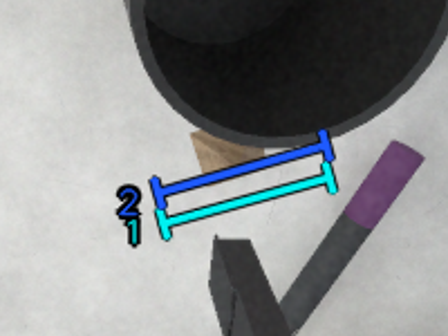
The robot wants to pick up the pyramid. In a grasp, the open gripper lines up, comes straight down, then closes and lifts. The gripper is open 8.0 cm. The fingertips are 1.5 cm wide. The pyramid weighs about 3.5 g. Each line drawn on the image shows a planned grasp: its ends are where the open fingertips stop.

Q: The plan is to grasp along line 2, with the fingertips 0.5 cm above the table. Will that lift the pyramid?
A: No
